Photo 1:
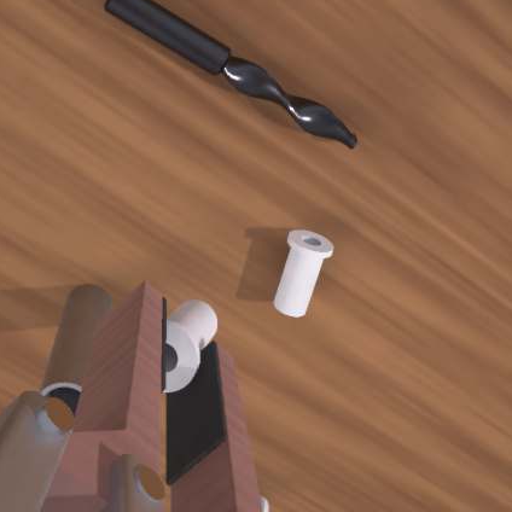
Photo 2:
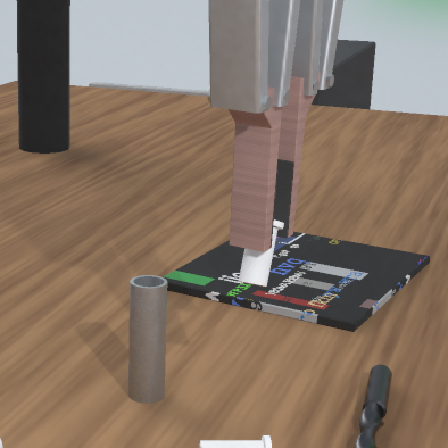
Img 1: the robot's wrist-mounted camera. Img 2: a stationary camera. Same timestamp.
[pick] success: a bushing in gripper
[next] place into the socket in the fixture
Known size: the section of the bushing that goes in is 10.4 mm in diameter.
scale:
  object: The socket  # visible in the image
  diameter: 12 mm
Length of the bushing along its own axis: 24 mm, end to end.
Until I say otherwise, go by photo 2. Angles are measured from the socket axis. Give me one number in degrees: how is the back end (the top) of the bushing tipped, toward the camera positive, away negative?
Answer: -21°
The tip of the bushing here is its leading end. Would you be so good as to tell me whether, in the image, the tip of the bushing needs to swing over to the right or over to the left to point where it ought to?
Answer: It needs to swing 9° over to the right.
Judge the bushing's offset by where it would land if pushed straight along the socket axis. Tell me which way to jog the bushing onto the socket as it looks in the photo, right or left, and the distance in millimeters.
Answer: Left, 39.0 millimeters
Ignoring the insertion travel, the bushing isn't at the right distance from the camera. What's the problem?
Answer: It's too close to the camera.
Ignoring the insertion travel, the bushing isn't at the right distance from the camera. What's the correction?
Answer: Move it farther from the camera.
